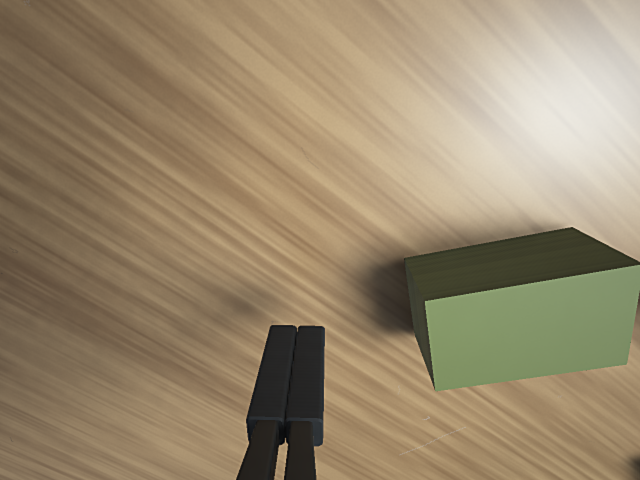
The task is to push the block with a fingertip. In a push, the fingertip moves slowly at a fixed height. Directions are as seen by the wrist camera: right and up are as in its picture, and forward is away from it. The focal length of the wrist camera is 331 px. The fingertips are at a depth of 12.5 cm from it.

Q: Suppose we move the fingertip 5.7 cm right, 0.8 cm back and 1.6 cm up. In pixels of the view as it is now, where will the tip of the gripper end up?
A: (456, 298)

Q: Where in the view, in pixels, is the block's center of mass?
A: (505, 306)

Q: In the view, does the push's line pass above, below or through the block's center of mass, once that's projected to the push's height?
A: Above it

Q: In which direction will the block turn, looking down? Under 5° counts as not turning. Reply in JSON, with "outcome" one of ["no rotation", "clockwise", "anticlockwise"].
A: {"outcome": "clockwise"}

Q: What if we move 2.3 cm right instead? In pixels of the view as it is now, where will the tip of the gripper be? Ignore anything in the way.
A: (357, 336)

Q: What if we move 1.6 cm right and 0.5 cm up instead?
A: (339, 323)

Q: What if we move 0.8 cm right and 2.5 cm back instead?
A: (319, 359)

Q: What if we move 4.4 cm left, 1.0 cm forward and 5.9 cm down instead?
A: (191, 473)

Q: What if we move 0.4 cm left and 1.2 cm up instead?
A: (287, 303)

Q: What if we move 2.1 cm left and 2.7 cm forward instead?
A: (255, 319)
